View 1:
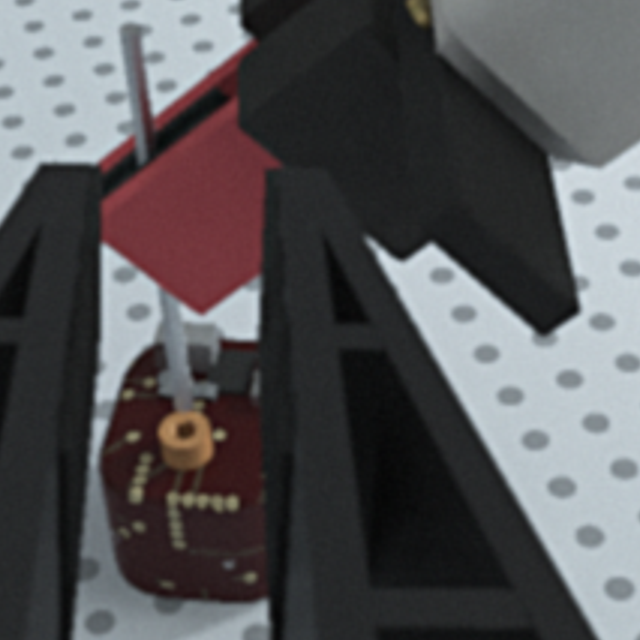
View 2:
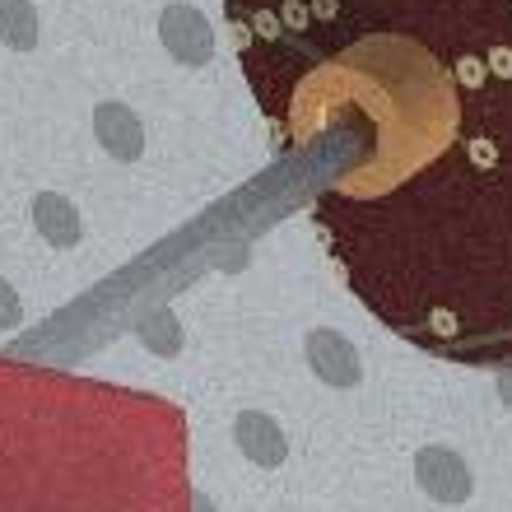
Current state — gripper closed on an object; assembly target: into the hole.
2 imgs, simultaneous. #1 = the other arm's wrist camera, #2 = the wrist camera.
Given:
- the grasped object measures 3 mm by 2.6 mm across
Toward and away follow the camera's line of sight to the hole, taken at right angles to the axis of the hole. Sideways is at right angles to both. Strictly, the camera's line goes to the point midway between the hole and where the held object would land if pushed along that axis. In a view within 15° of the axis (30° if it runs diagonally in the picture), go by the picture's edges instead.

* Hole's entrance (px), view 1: (184, 429)
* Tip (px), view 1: (184, 407)
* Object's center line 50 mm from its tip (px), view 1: (146, 142)
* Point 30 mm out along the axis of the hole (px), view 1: (162, 279)
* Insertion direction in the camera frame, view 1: [0.06, 0.79, 0.61]
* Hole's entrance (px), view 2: (348, 132)
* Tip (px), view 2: (341, 146)
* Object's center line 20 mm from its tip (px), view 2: (98, 315)
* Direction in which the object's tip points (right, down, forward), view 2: [0.65, -0.45, 0.61]
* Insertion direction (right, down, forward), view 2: [0.65, -0.45, 0.61]
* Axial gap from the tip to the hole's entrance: 3 mm
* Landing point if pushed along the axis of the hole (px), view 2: (374, 124)
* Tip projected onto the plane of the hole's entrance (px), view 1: (186, 420)
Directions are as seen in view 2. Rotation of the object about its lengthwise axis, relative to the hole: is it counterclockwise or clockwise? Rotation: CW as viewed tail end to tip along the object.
Counterclockwise
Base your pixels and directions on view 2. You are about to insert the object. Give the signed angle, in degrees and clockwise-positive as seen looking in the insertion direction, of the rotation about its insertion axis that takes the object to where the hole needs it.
+10°
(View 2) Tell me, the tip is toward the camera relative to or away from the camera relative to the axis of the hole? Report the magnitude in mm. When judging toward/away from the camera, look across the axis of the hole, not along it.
Toward, 2 mm
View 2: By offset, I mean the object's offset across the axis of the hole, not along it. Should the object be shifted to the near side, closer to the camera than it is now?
No
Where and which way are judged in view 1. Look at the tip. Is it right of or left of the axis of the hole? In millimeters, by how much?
Right, 1 mm
